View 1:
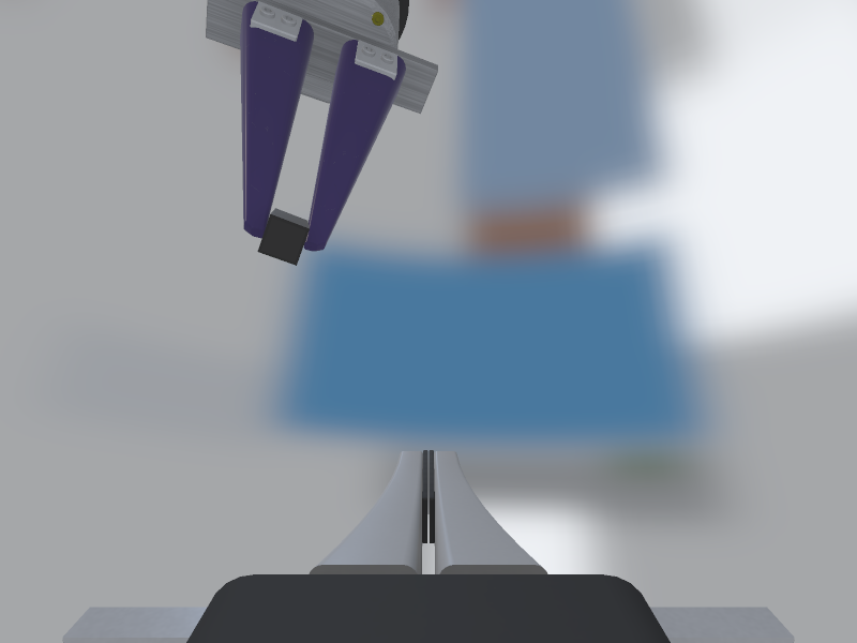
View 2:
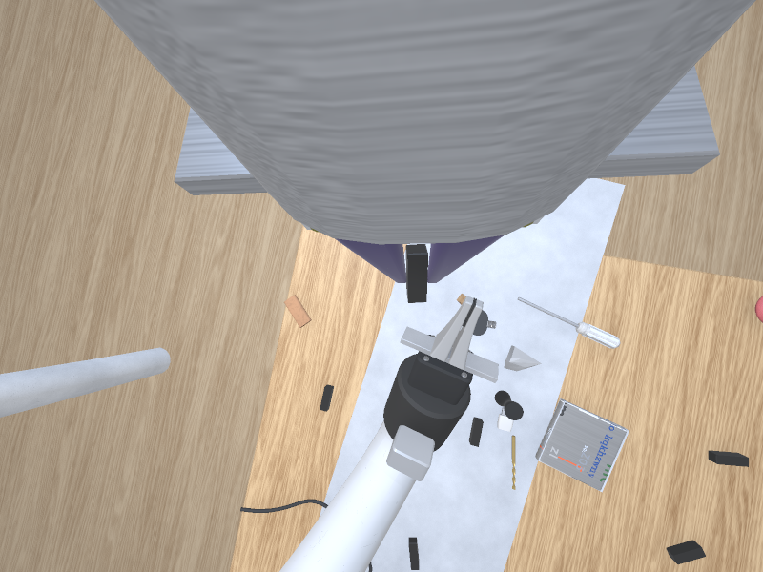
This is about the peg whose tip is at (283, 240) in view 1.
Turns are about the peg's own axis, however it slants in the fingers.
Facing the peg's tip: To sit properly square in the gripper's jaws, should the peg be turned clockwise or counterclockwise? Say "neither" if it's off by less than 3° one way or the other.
Counterclockwise

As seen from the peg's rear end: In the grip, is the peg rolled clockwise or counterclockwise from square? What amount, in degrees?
6° counterclockwise

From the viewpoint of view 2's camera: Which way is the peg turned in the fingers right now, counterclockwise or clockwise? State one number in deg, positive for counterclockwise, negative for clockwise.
6

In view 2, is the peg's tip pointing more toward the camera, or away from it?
Away

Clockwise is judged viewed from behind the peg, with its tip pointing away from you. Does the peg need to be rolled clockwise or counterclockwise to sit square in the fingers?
Clockwise
